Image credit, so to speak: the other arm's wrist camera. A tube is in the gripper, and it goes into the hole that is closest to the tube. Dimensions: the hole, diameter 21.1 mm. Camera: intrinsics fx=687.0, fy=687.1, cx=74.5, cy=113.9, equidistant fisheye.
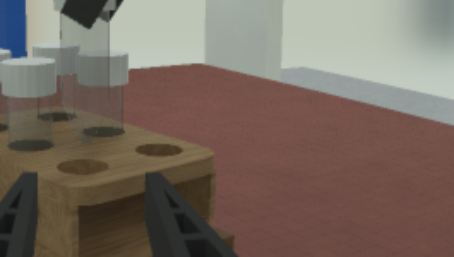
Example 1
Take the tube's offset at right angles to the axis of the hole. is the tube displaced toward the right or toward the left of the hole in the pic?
toward the right
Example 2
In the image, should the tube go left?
Yes
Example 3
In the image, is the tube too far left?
No
